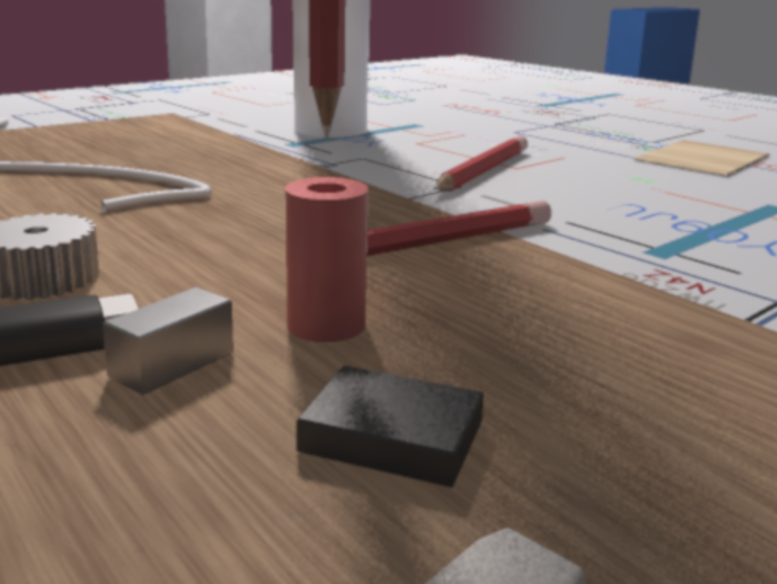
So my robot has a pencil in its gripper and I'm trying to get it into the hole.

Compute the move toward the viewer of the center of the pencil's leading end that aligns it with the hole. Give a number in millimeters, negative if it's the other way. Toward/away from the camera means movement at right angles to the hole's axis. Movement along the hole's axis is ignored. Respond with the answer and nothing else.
-0.2
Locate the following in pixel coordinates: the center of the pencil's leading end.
(326, 137)
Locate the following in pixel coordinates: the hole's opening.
(326, 187)
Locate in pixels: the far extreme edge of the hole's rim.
(326, 182)
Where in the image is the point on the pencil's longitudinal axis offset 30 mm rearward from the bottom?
(327, 34)
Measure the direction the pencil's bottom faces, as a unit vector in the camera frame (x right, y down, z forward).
[-0.02, 0.95, 0.32]
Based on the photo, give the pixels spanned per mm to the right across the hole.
3.3
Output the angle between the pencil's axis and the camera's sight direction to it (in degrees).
78°
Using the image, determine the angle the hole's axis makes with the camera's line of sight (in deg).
75°
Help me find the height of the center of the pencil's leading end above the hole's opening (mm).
15.4 mm
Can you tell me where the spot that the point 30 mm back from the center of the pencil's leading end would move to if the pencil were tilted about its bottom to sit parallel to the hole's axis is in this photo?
(327, 34)
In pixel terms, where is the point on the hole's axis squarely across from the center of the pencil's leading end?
(326, 137)
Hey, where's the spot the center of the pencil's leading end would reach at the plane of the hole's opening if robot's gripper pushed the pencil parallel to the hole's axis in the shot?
(326, 188)
